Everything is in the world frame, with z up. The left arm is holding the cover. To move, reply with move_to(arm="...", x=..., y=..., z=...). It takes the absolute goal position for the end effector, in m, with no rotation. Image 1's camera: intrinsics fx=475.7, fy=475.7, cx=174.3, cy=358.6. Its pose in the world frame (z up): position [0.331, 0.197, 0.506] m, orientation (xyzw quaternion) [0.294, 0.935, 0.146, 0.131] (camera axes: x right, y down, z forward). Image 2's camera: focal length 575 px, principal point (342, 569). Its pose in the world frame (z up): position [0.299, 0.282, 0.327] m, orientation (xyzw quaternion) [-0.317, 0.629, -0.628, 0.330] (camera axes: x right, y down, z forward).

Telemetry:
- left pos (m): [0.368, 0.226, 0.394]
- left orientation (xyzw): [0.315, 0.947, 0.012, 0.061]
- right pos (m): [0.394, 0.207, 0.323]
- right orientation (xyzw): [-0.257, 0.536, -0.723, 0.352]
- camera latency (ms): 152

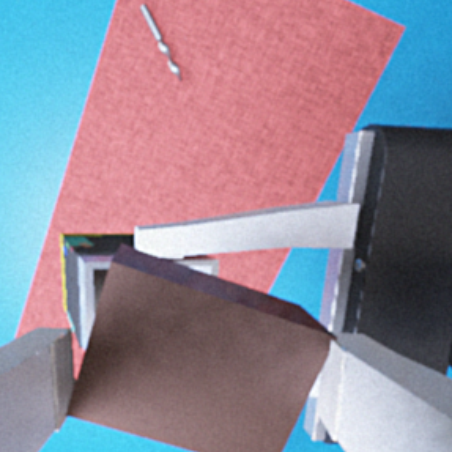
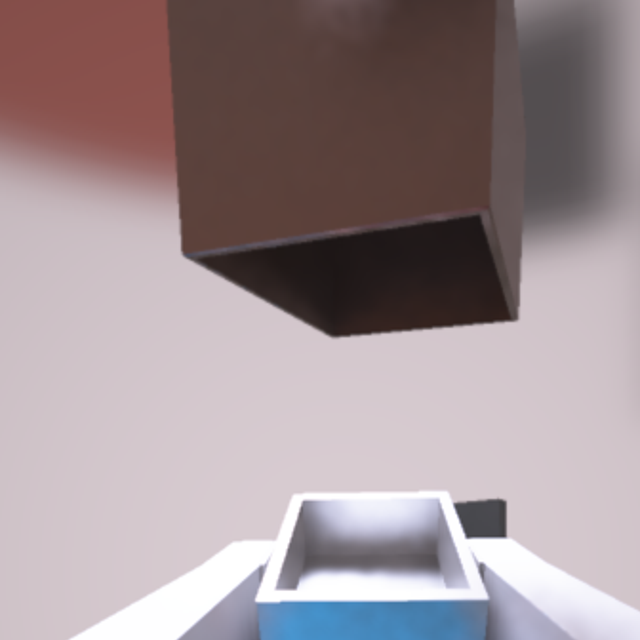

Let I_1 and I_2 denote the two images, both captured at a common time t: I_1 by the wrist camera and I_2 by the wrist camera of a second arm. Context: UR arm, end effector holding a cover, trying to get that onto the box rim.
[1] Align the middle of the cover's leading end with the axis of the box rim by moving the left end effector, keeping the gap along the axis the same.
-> move_to(arm="left", x=0.370, y=0.228, z=0.394)
